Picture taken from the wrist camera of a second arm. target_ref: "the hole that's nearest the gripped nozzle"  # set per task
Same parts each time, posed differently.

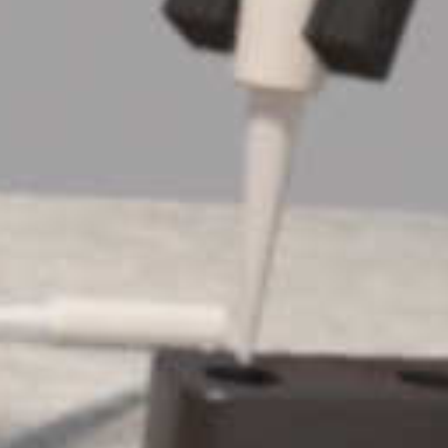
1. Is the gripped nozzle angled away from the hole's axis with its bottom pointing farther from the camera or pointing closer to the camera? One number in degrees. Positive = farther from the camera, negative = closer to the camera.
0
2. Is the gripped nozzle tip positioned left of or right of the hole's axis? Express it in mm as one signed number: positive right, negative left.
0.0
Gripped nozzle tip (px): [244, 361]
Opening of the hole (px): [242, 375]
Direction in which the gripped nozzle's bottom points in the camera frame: [-0.16, 0.97, 0.18]
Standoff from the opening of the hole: 2.3 mm

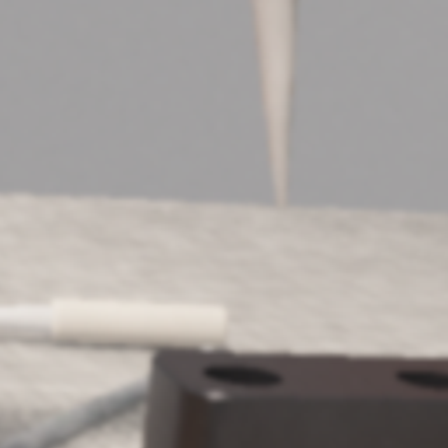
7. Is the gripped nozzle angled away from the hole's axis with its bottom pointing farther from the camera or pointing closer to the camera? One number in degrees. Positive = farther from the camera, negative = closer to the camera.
4
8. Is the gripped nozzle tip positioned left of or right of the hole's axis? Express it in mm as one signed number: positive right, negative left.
2.7
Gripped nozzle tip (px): [281, 205]
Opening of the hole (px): [242, 375]
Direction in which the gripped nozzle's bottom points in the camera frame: [-0.02, 0.96, 0.27]
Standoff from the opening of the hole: 26.7 mm

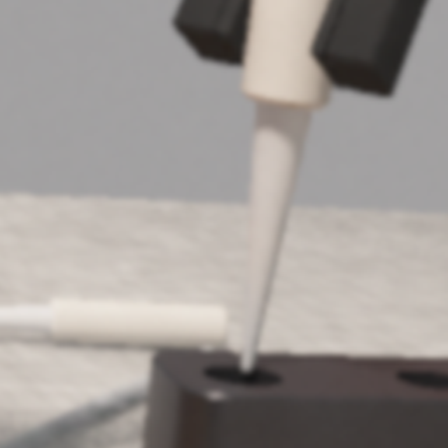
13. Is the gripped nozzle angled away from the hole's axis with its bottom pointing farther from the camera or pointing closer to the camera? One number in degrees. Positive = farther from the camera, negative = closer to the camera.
1
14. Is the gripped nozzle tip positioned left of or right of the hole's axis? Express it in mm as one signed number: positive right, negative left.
0.5
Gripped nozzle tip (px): [247, 368]
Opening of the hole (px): [242, 375]
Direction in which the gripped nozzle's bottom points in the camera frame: [-0.18, 0.97, 0.19]
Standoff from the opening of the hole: 0.2 mm

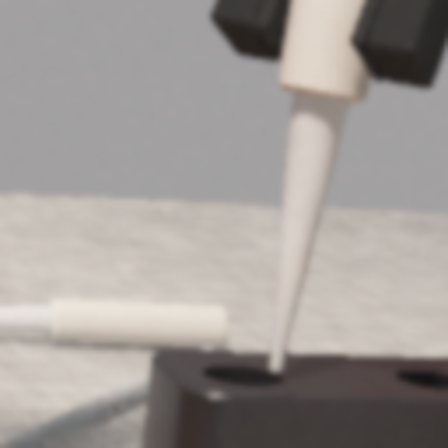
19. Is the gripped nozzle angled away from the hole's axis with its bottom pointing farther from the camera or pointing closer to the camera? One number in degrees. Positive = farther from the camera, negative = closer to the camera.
-5
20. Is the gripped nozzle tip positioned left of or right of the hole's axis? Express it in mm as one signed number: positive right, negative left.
4.8
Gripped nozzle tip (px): [275, 369]
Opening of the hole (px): [242, 375]
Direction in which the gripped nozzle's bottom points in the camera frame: [-0.18, 0.98, 0.10]
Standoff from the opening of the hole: 2.2 mm

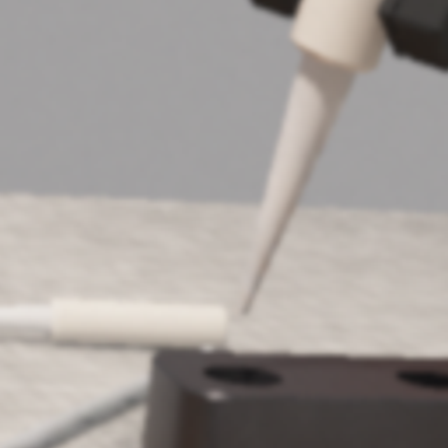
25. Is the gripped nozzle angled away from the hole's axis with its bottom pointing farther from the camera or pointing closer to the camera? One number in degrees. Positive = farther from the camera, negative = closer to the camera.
7
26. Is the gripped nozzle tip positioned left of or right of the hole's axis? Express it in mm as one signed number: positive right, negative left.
-1.4
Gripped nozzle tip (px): [241, 312]
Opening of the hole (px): [242, 375]
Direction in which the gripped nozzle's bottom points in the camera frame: [-0.37, 0.90, 0.25]
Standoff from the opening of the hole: 9.7 mm
